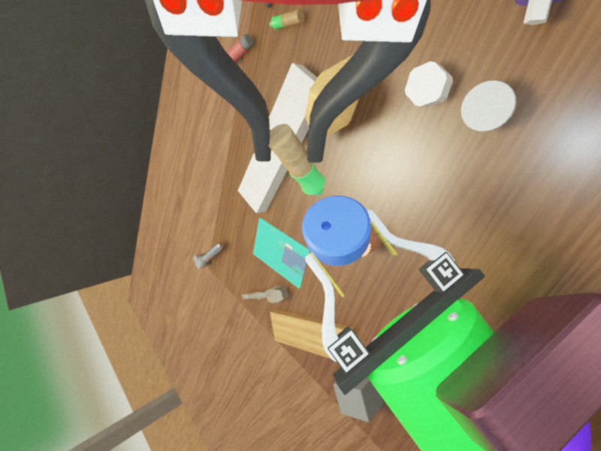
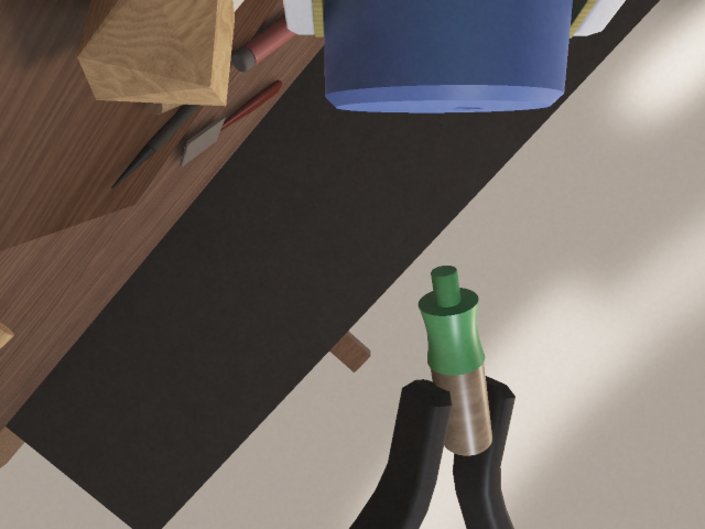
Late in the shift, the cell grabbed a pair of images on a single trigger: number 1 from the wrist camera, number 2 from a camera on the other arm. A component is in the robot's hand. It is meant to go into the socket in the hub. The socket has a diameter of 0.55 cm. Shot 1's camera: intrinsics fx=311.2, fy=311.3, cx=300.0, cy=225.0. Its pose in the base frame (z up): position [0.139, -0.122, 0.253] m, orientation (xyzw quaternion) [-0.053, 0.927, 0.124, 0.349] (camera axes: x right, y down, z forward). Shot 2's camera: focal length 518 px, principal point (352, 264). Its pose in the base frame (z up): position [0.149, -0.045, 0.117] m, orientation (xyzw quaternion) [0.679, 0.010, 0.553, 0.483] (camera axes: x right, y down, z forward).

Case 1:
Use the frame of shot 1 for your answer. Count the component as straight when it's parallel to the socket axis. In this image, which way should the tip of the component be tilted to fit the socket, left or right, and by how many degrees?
Left, 14 degrees
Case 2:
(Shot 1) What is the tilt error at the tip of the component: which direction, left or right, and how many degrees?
Right, 14°
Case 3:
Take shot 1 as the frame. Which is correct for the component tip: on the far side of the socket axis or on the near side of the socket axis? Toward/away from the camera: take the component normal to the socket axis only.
far side
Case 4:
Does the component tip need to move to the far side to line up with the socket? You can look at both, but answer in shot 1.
no
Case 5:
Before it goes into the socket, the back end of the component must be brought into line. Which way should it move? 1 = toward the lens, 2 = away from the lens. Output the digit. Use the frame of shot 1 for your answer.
1
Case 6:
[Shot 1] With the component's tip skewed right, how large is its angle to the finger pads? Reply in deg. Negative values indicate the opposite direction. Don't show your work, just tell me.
27
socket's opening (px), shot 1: (326, 225)
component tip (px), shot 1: (318, 190)
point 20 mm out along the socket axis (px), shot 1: (321, 206)
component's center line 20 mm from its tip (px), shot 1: (300, 166)
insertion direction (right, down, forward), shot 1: [0.19, 0.46, 0.87]
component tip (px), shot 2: (443, 270)
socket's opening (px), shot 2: (465, 108)
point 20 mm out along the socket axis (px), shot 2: (459, 226)
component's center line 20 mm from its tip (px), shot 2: (456, 360)
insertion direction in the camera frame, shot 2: [0.00, -0.97, -0.24]
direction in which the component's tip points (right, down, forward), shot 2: [-0.19, -0.91, -0.38]
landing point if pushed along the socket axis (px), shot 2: (450, 109)
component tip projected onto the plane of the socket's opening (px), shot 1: (325, 219)
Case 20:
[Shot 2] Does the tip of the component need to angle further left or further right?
Further right
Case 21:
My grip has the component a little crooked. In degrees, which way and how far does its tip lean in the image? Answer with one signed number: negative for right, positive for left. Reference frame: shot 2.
9°
